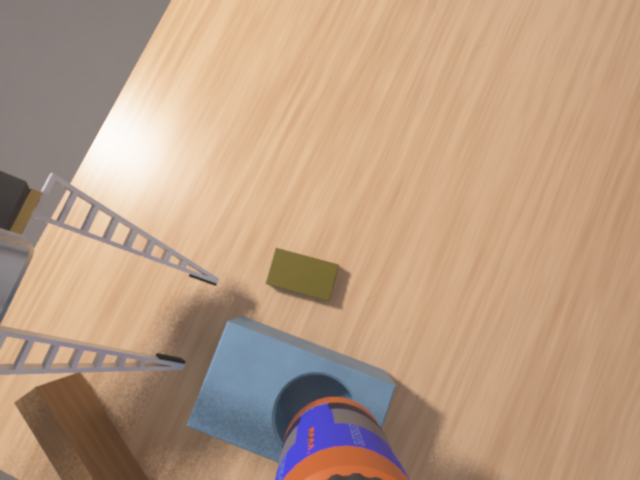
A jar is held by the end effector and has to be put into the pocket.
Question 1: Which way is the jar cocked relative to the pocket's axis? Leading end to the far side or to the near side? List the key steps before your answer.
If it were straight, the jar would be seen about 21° from end-on
It's seen about 19° from end-on
Its rear end leans 21 - 19 = 2° to the near side, so its leading end points to the far side
Answer: Far side
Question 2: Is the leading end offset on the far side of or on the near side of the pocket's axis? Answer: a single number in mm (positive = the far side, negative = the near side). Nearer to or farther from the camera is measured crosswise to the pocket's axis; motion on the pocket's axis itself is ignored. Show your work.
Leading end at (334,450), pocket at (315,417)
Gap along the axis ≈ 55.3 mm
Pushed straight in, it lands at (332,416)
Its miss has a component of 1.7 px to the near side
Scale that way ≈ 1.54 px/mm
Offset = 1.7 / 1.54 = 1.1 mm
Answer: -1.1
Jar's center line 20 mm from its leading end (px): (336,465)
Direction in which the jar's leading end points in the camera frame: [-0.02, 0.16, 0.99]
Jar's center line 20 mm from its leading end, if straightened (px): (335,467)
